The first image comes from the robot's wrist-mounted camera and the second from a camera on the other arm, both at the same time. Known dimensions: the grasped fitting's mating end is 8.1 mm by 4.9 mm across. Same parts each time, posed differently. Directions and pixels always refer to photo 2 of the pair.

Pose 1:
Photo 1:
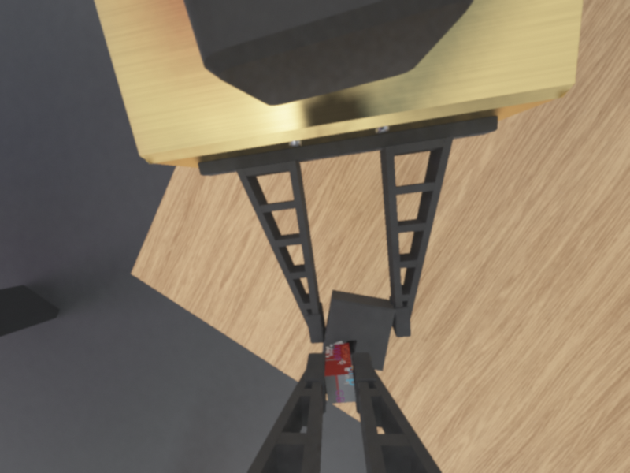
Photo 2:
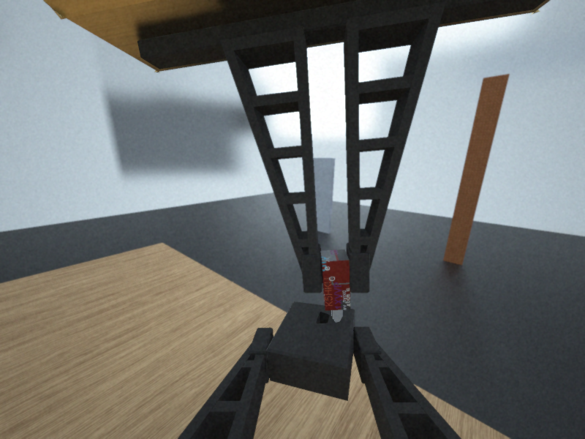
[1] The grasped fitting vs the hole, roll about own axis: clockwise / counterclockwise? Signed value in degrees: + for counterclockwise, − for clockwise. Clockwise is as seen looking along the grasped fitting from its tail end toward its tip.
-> 16
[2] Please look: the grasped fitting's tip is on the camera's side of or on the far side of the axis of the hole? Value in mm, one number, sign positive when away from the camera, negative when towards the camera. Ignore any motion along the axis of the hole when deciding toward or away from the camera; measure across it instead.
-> -1.3
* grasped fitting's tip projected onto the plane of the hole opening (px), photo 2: (337, 319)
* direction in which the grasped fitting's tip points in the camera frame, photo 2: [0.09, 0.96, 0.27]

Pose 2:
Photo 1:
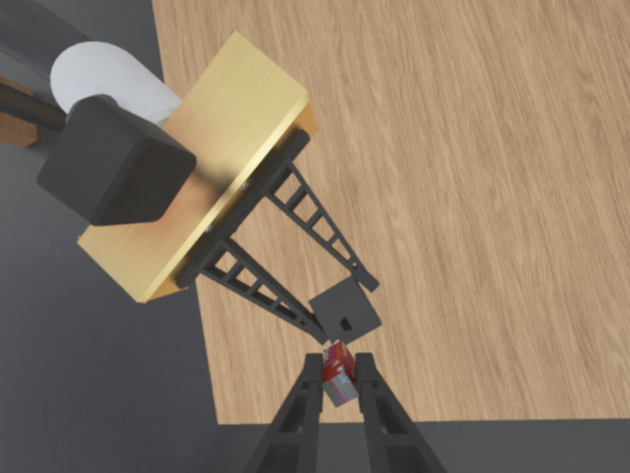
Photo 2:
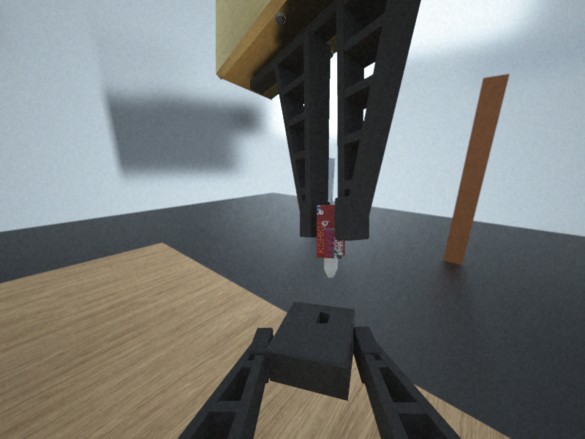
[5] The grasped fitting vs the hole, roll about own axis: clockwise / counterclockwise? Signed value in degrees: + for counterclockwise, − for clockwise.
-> 0
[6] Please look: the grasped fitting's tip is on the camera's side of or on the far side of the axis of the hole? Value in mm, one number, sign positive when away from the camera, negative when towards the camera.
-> 2.2
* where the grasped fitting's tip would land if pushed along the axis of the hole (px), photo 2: (333, 314)
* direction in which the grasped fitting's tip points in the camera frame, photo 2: [0.00, 1.00, 0.02]

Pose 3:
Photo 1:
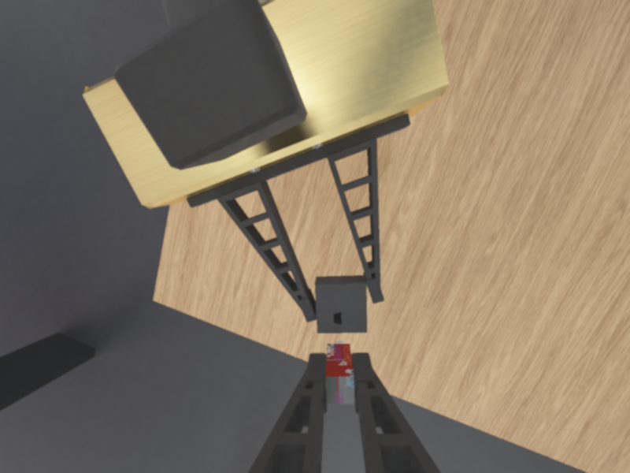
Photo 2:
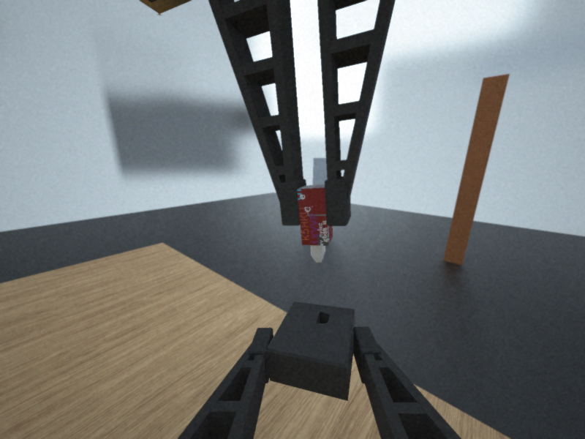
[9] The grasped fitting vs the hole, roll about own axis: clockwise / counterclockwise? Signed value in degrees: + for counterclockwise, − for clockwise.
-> 0
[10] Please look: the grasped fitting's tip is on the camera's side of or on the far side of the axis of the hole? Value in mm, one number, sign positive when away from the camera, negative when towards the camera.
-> 0.0
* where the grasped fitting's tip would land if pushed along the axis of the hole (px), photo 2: (323, 318)
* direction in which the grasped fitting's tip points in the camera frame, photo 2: [0.09, 0.96, 0.27]
